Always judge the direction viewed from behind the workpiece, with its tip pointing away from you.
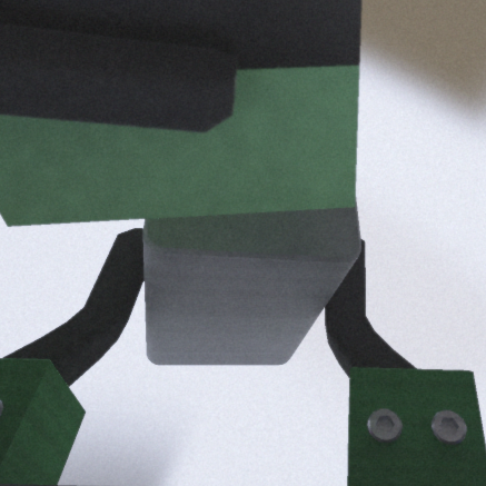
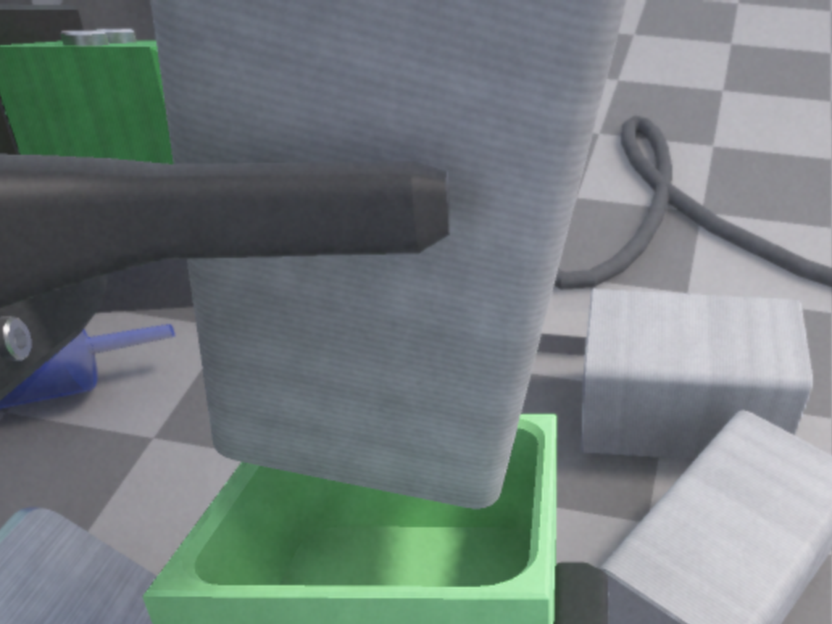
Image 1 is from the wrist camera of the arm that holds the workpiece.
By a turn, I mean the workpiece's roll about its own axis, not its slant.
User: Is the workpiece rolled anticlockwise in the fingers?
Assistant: No
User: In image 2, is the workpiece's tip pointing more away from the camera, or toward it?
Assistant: Away
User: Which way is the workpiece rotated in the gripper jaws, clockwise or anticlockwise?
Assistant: Clockwise
